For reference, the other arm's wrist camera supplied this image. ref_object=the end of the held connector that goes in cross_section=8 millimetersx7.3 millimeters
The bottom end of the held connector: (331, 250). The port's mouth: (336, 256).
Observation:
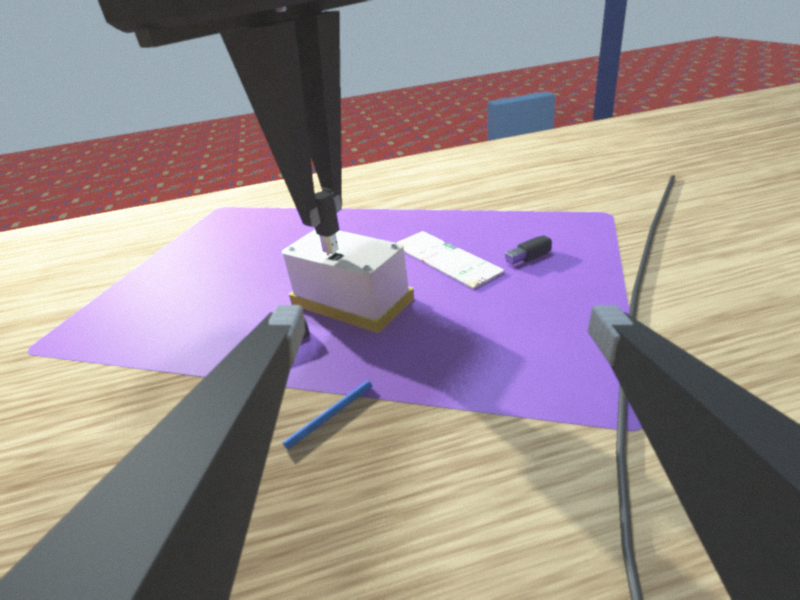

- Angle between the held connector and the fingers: 2°
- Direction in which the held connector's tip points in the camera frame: [0.10, 0.84, 0.54]
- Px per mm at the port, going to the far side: 0.8
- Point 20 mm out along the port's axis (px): (329, 226)
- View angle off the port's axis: 63°
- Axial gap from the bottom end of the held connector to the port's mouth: 4.6 mm
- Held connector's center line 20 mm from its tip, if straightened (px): (325, 219)
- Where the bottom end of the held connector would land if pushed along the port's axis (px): (332, 257)
